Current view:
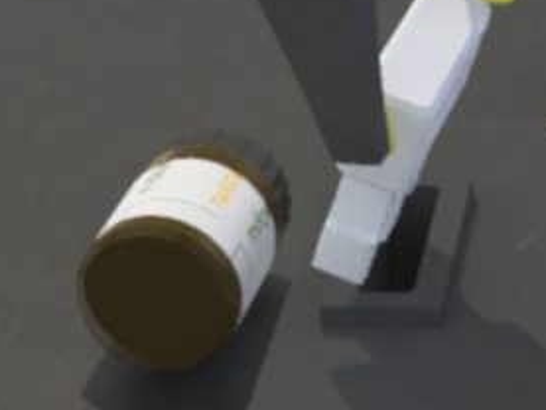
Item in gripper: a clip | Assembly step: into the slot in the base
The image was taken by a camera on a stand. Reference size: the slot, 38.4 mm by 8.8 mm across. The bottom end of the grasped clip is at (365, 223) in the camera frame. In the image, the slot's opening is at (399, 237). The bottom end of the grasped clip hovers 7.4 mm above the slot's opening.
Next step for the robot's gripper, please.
Tilt the clip's rear end 19° left and 7° away from the camera, pivoting on its bottom. Twist it 7° counterclockwise, as seen from its rear end. Shift the clip 5.2 mm right and 10.1 mm away from the camera. Then push it straight in.

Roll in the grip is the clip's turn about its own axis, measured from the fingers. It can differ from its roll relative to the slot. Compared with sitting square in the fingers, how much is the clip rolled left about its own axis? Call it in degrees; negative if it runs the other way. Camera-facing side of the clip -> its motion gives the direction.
-7
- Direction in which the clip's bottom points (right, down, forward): [-0.22, 0.78, 0.58]
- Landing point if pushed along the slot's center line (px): (367, 267)
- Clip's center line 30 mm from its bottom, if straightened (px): (356, 39)
